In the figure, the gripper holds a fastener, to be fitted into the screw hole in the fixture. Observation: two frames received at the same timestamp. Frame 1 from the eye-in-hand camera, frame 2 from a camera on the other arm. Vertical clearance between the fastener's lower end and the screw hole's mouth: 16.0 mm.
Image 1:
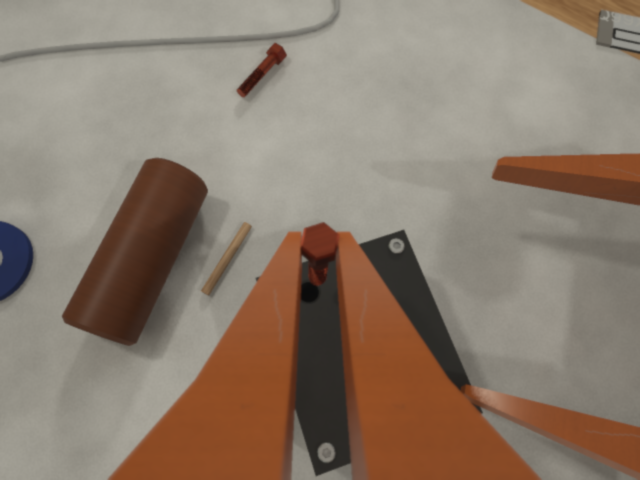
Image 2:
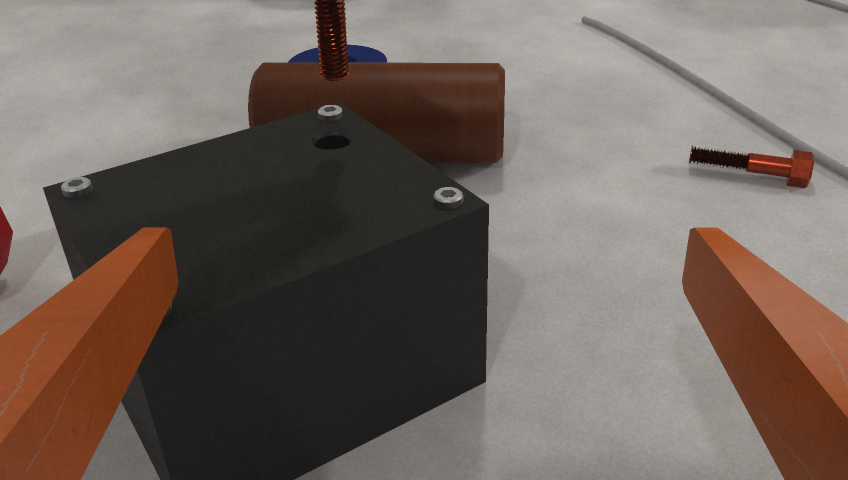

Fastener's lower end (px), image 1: (317, 277)
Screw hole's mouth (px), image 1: (308, 291)
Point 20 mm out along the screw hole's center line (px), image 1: (307, 278)
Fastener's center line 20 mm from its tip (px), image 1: (318, 257)
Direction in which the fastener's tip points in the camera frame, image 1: [-0.01, 0.35, 0.94]
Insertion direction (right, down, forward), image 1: [0.00, 0.33, 0.95]
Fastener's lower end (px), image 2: (334, 75)
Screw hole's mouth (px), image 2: (332, 140)
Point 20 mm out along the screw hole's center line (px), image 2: (323, 51)
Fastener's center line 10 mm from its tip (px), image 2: (331, 27)
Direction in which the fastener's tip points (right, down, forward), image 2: [0.00, 0.83, 0.56]
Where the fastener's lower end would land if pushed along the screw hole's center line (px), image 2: (341, 145)
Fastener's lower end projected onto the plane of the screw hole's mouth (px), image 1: (317, 287)

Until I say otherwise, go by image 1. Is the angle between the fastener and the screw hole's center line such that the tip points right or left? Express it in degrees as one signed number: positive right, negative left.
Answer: -1

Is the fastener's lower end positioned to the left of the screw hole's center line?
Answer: No

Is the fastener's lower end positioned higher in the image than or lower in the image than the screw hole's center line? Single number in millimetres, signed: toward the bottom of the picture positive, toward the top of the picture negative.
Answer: -1.4

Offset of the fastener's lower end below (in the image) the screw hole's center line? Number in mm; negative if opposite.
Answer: -1.4

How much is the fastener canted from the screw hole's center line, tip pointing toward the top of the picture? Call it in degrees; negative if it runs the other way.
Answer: -2

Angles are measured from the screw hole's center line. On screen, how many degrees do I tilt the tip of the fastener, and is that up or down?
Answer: 2°, up

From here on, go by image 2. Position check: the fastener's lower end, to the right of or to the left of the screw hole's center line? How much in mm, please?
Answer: 1.8 mm right

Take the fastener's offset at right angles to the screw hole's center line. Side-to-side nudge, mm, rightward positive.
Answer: -1.8 mm
